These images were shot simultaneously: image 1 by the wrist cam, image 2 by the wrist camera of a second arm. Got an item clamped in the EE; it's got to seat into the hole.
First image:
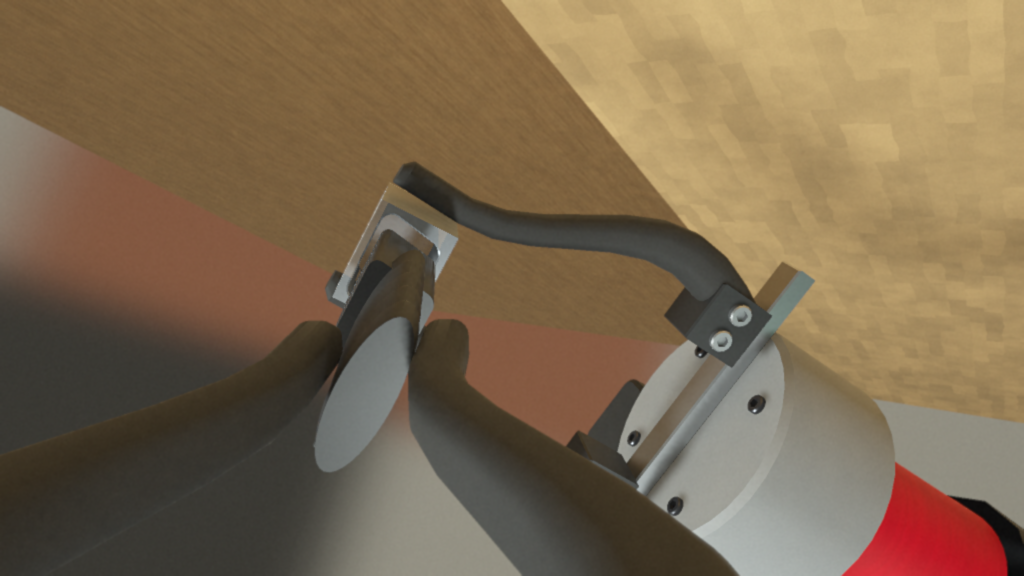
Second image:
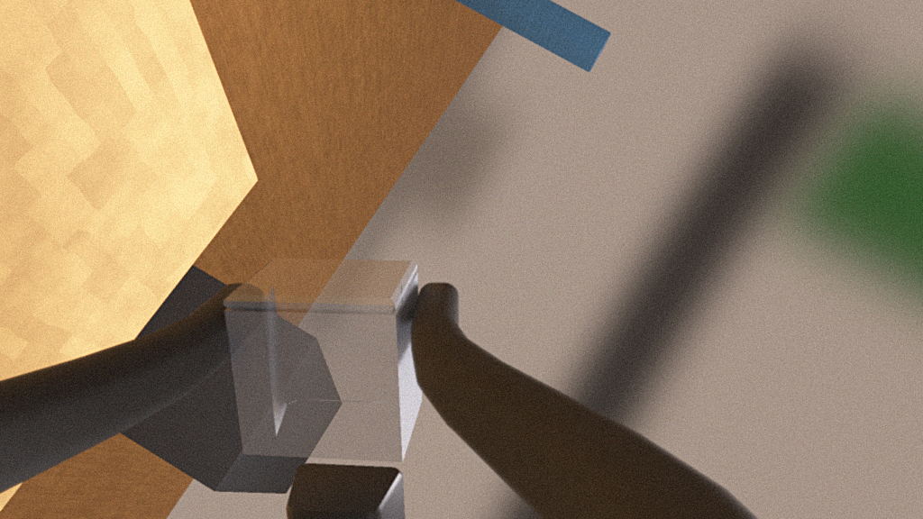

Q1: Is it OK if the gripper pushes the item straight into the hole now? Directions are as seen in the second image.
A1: Yes. It's lined up and straight, so guide it straight in.
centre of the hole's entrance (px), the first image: (395, 267)
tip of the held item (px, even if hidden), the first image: (392, 281)
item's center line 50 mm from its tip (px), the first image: (367, 381)
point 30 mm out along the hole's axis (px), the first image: (385, 311)
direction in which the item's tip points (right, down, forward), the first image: [-0.08, -0.29, 0.95]
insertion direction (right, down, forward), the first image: [-0.09, -0.29, 0.95]
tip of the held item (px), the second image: (340, 486)
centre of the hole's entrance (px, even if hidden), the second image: (338, 425)
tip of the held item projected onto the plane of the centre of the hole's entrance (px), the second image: (335, 425)
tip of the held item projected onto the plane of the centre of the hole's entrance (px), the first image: (396, 266)
